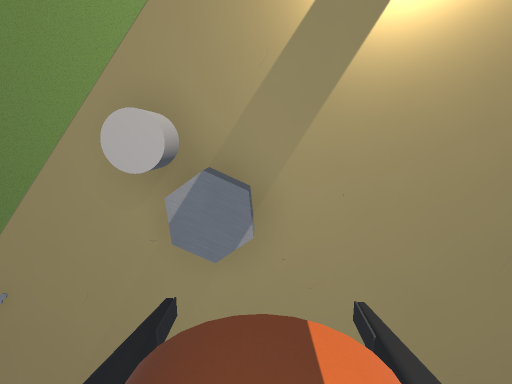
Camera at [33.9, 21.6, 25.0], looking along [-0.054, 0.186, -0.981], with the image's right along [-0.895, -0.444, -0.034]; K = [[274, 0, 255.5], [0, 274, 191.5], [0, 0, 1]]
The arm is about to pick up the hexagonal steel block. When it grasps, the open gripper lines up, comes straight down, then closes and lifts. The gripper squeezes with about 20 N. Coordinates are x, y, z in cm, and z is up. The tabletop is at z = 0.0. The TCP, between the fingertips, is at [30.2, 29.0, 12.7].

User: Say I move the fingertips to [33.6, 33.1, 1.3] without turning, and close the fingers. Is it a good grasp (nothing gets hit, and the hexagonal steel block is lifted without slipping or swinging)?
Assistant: No.

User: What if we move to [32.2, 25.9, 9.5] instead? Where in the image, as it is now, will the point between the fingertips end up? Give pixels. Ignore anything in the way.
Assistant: [258, 219]

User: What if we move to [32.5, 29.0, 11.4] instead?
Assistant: [227, 276]

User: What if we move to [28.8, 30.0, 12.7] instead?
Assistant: [282, 335]

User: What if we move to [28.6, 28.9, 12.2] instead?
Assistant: [293, 314]
